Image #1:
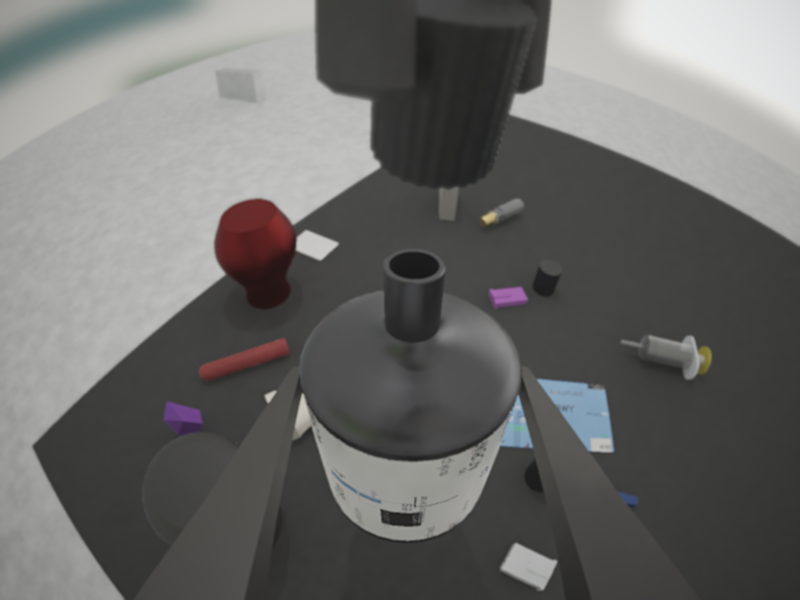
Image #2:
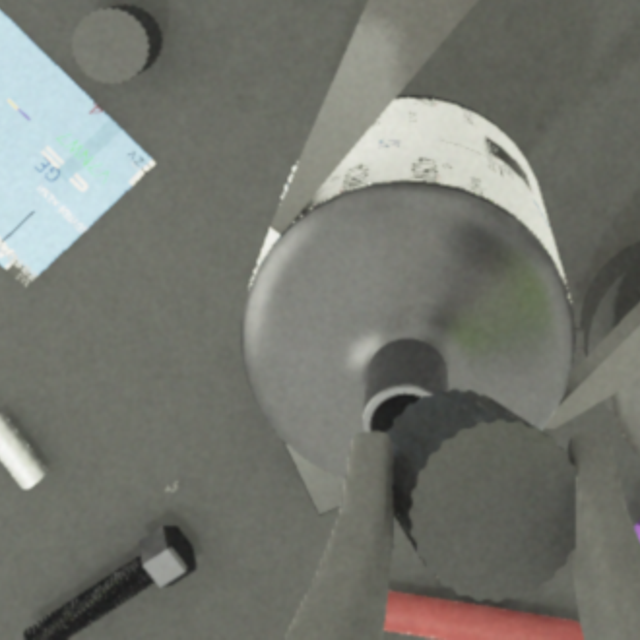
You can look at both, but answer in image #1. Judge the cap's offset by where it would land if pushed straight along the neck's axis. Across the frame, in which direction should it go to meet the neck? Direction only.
left

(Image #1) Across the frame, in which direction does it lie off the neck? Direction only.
right

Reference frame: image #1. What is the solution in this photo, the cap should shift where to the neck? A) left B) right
A

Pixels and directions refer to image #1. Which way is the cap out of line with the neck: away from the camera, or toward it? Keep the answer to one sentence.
It is out of line toward the camera.

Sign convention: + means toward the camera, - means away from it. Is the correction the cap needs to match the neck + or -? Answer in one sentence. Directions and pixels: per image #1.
The correction is -.

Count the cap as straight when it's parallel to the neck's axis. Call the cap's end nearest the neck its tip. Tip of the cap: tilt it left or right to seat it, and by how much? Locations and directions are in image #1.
Right by 5°

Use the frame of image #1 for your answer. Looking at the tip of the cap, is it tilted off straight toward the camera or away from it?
Away
